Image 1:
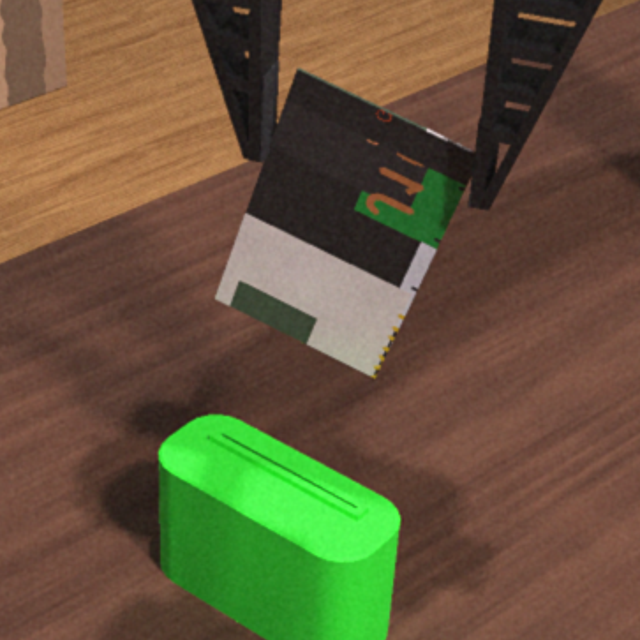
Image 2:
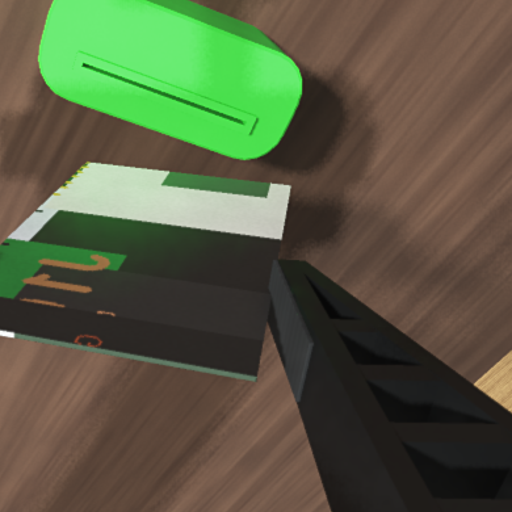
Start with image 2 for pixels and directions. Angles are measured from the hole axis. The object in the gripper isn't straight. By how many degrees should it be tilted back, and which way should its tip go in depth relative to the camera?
7°, tip toward the camera

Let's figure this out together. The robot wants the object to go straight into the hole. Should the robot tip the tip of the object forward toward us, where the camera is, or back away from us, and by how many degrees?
Forward toward us, 7 degrees.

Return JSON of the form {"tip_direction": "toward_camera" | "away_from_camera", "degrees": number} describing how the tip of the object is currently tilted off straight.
{"tip_direction": "away_from_camera", "degrees": 7}

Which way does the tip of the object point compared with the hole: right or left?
Right

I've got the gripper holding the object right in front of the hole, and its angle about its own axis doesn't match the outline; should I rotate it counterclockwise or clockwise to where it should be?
Rotate it 18° clockwise.

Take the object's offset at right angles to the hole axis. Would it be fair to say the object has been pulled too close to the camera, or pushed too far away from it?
pushed

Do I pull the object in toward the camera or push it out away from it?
Pull it in toward the camera, 9.4 mm.
